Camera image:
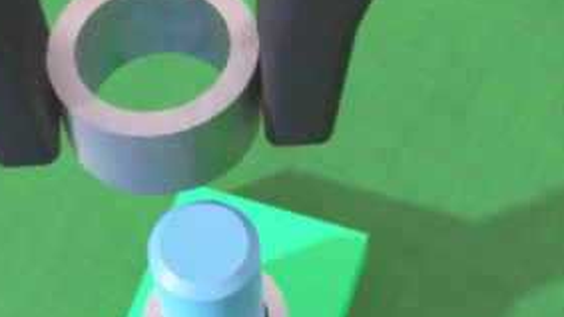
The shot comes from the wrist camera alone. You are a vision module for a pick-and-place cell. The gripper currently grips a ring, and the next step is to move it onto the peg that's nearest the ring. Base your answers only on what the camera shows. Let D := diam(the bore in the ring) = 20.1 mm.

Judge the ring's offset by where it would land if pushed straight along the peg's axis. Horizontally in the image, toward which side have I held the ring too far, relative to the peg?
The left.

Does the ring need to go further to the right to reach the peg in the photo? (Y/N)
Y

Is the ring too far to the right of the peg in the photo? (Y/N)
N

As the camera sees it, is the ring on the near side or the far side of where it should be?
the far side

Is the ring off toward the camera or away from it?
away

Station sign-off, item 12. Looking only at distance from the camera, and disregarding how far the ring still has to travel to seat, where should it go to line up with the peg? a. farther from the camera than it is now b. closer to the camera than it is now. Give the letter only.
b

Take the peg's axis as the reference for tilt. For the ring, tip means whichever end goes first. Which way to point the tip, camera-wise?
Away from the camera.
